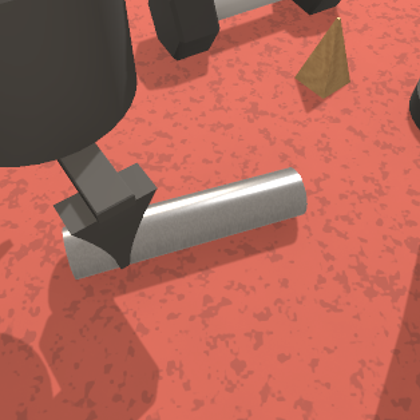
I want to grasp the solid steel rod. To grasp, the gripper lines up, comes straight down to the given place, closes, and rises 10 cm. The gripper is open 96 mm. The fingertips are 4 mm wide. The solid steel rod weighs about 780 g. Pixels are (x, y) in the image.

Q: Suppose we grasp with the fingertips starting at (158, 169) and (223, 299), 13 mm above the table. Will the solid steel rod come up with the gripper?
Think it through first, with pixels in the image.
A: Way in: clear.
The fingers overlap it by 17 mm from their tips.
Width at the pads: 30 mm
Once gripped, the pads press on it about 5° from head-on.
Weight: about 780 g
Center of mass: (188, 220), 2 mm horizontally from the middle of where it's gripped
The pads can hold that.
Answer: Yes.
